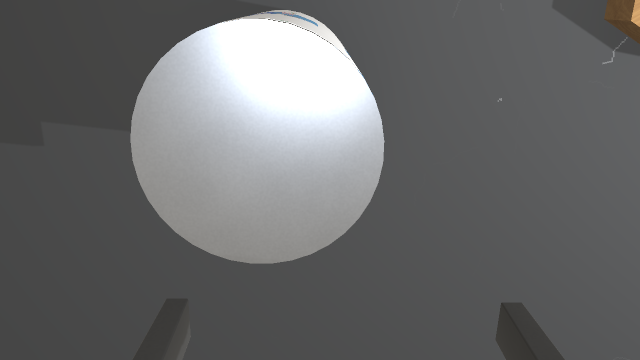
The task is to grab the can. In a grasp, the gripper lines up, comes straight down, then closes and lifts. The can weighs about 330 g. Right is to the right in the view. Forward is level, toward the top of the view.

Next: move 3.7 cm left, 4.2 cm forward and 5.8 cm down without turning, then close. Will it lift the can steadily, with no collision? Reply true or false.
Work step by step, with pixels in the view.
Open fingertips: (111, 118) and (352, 123)
Their height above the table: 7.4 cm
Way in: a finger hits the can at (366, 185).
Answer: false

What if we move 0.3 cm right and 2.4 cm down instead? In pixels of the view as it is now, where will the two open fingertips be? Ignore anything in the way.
(217, 274) and (483, 277)

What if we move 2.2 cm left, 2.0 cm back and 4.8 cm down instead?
(162, 289) and (389, 292)

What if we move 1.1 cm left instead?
(149, 318) and (458, 322)

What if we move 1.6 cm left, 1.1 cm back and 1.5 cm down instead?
(149, 320) and (424, 323)
